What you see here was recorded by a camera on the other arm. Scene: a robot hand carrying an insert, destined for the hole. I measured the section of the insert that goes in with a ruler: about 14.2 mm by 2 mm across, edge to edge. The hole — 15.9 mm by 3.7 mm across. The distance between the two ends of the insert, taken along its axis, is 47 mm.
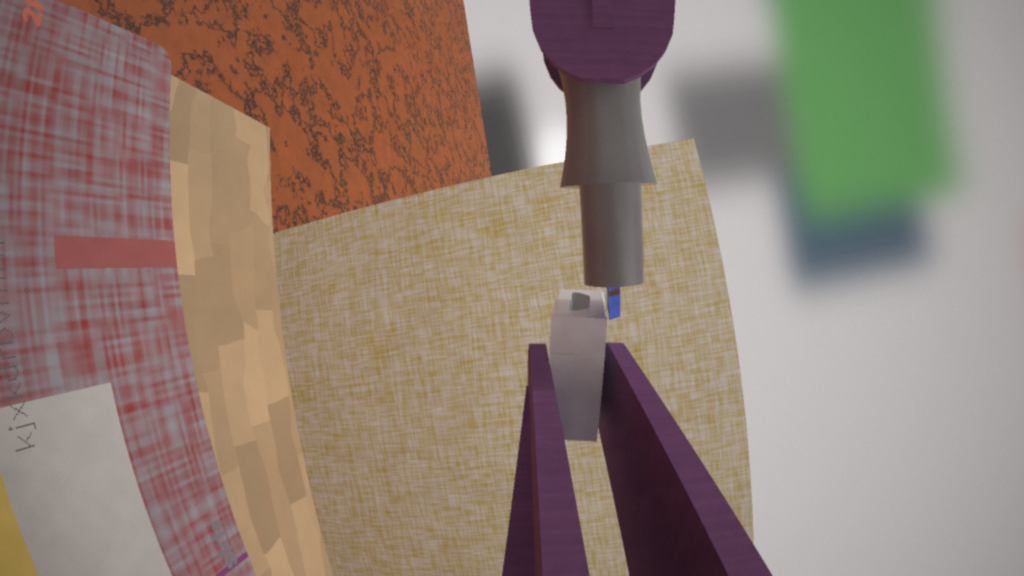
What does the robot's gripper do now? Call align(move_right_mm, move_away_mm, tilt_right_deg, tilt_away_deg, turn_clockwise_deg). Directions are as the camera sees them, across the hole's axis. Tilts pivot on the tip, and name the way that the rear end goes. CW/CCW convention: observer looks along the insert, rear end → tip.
align(-6.1, 8.0, 5, -1, 0)
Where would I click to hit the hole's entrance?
(580, 300)
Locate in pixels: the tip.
(613, 310)
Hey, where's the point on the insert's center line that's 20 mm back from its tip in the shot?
(608, 193)
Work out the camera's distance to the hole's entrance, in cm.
9.3 cm
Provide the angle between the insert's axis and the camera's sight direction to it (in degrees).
78
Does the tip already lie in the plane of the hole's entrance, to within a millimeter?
yes
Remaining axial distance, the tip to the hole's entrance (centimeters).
0.04 cm
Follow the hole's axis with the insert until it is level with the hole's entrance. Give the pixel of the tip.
(613, 312)
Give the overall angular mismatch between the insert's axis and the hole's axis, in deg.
5
